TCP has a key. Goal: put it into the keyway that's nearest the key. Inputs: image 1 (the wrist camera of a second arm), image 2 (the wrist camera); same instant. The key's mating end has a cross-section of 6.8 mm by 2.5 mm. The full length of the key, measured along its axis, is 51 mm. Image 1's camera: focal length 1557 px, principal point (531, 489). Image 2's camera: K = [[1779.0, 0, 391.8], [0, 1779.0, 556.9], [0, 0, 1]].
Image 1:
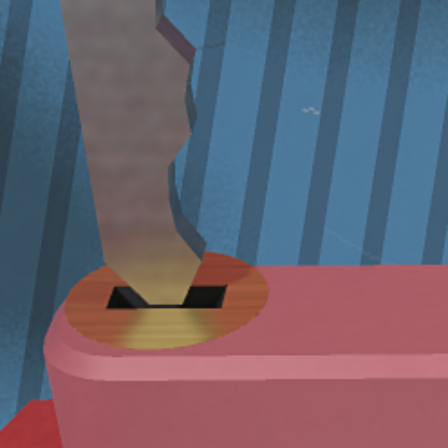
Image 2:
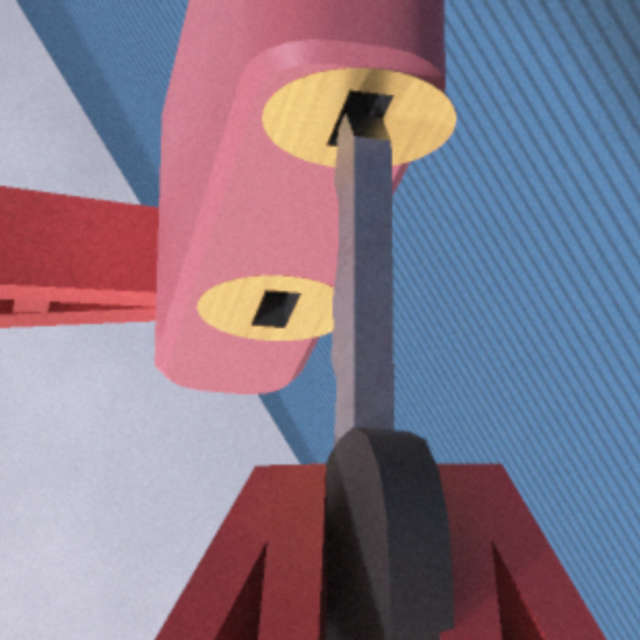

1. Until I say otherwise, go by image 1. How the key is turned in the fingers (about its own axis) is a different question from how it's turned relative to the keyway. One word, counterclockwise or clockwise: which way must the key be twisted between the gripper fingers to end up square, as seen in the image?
counterclockwise
